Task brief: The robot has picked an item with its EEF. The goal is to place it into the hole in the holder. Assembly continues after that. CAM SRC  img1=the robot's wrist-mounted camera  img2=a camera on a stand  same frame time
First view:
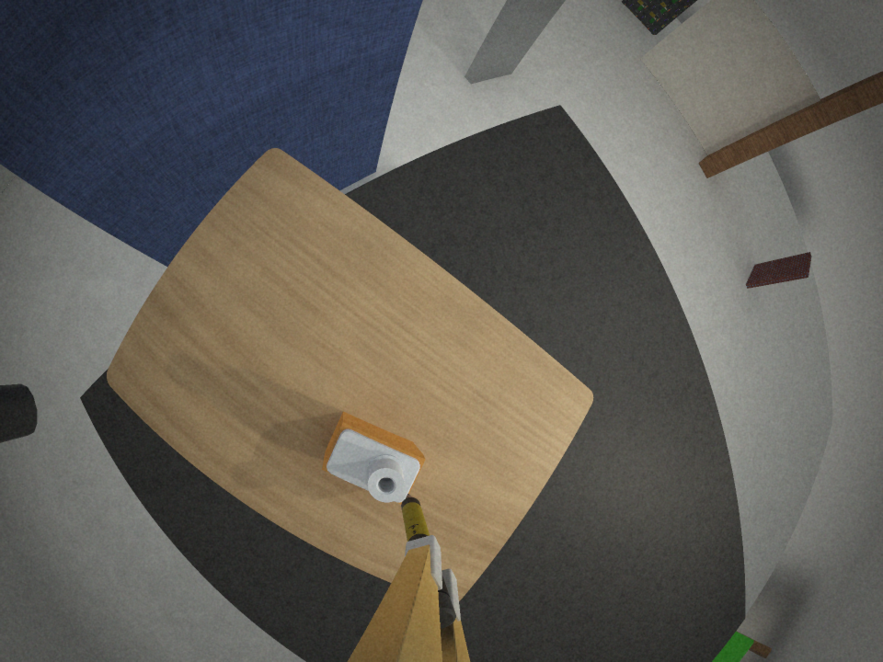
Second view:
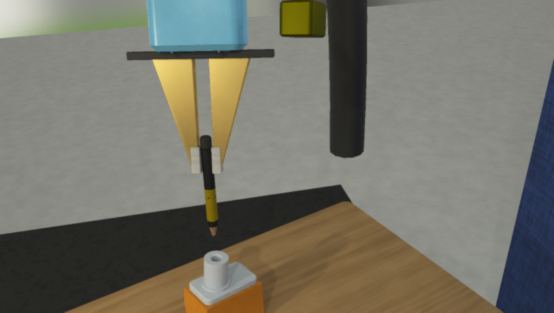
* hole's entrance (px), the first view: [386, 485]
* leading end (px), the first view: [408, 494]
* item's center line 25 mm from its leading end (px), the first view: [413, 516]
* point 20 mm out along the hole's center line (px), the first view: [386, 496]
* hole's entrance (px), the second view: [216, 257]
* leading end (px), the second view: [214, 238]
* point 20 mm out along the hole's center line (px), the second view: [216, 238]
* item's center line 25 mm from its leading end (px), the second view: [212, 212]
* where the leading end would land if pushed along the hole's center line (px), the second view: [213, 265]
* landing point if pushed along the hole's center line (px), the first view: [405, 479]
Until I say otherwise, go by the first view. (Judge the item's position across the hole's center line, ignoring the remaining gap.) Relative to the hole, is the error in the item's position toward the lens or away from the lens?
Toward the lens
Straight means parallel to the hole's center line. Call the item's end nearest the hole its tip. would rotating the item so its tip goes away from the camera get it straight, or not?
yes
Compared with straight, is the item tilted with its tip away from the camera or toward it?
It's tilted with its tip toward the camera.
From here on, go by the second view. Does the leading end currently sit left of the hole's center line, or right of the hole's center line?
left
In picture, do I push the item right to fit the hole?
Yes
